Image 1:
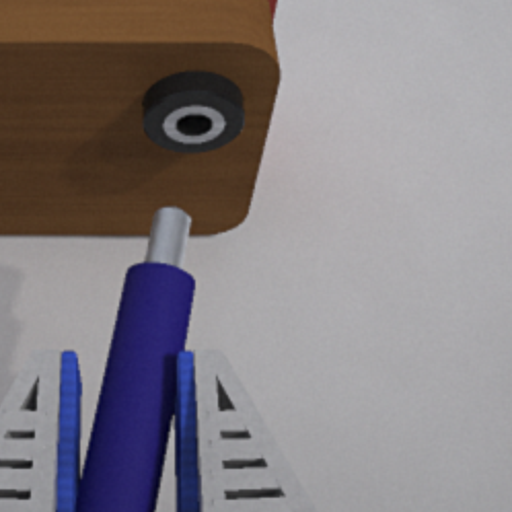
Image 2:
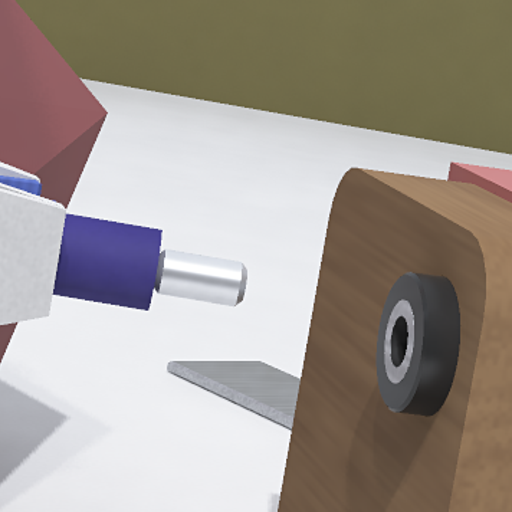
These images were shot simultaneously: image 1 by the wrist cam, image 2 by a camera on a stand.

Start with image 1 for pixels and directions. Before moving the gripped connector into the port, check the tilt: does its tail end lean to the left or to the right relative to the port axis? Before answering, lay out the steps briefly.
Tip at (173, 213)
30 mm back along its center line: (135, 406)
If it were straight, that would be at (179, 410)
The difference has a component of 43.3 px to the left
At about 7.73 px/mm, that's 43.3 / 7.73 = 5.6 mm
Its tail end leans asin(5.6 / 30) = 11° that way, so its tip points to the right
Answer: left
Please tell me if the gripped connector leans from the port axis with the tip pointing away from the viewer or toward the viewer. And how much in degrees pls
away, 2 degrees
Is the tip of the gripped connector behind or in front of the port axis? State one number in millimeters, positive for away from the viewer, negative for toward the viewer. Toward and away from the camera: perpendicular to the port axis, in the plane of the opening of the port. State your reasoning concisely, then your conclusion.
Image 1: tip at (173, 213), port at (194, 125)
Image 2: tip at (244, 285), port at (399, 341)
Let g be the gap along the axis, d the offset away from image 1's camera, and s the offset to the right in image 1
s ≈ -3.9 mm
In image 1 it looks 12.8 mm out along the axis: 0.8 g + 0.6 d + 0.01 s = 12.8
In image 2 it looks -4.4 mm across the axis (down is positive): 0.99 d + 0.11 s = -4.4
Solving: g = 19.1 mm, d = -4.0 mm
Answer: -4.0
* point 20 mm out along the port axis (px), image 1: (200, 230)
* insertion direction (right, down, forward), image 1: [0.00, -0.80, 0.59]
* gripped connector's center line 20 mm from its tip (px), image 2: (81, 257)
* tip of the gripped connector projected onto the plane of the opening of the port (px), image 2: (393, 304)
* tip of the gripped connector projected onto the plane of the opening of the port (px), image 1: (169, 111)
